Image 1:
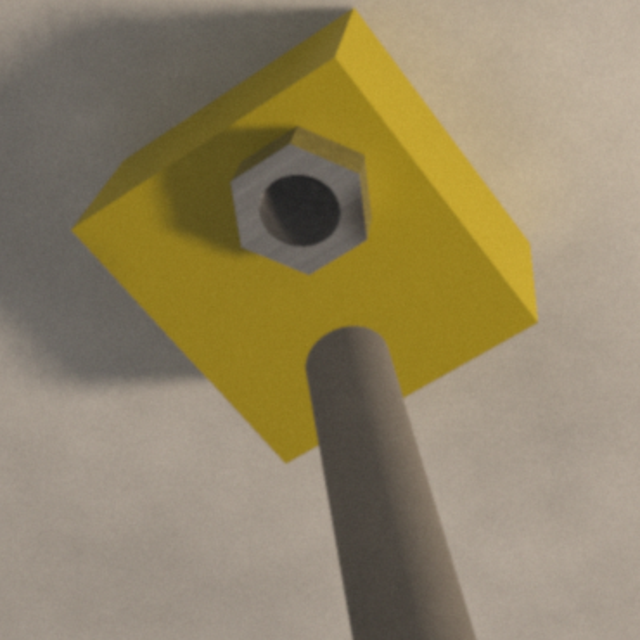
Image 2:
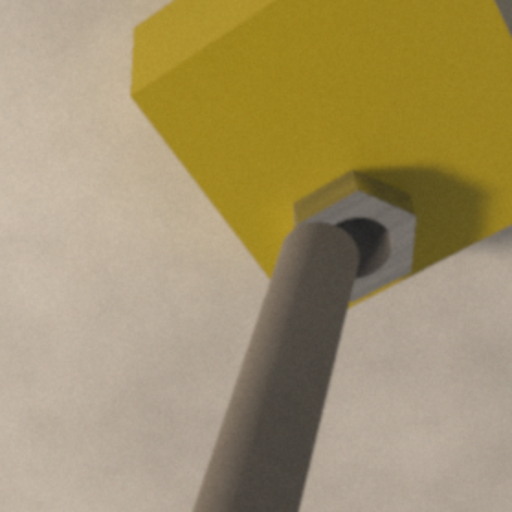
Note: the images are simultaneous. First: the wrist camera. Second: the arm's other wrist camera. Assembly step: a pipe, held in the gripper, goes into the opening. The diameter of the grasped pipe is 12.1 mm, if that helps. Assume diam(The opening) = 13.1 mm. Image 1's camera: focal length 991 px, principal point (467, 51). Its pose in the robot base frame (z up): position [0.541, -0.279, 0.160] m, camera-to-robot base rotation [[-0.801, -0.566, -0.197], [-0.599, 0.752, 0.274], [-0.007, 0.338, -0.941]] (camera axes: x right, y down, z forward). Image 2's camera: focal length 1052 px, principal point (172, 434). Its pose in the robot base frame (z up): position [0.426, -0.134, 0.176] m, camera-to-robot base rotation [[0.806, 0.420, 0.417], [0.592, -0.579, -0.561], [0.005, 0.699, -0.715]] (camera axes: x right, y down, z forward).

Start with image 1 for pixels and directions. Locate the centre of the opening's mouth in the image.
(299, 211)
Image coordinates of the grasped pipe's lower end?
(347, 361)
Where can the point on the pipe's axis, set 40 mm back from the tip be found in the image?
(402, 591)
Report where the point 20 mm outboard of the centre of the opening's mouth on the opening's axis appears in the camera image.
(276, 280)
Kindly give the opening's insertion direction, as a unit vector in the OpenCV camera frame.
[0.01, -0.34, 0.94]
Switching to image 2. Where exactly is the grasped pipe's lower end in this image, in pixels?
(319, 256)
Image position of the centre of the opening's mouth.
(355, 248)
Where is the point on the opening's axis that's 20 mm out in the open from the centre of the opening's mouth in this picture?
(371, 319)
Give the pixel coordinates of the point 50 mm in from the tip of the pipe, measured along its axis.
(253, 485)
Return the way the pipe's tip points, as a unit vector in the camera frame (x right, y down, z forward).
[0.26, -0.67, 0.69]
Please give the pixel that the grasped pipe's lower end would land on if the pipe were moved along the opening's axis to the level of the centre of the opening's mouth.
(306, 184)
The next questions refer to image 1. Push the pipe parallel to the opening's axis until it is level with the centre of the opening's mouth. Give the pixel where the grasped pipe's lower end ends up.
(362, 281)
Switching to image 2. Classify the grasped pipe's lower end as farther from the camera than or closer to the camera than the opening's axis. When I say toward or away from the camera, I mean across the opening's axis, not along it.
closer
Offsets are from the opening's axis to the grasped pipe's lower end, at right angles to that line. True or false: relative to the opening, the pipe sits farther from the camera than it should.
False
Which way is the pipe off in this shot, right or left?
It's off to the left.
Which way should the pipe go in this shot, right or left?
It should go right.
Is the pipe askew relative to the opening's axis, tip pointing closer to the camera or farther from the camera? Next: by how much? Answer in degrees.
farther, 4.5°
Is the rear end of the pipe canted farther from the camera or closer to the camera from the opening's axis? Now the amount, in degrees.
closer, 4.5°
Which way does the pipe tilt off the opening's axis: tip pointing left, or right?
right
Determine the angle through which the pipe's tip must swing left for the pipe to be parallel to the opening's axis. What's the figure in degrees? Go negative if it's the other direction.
14.6
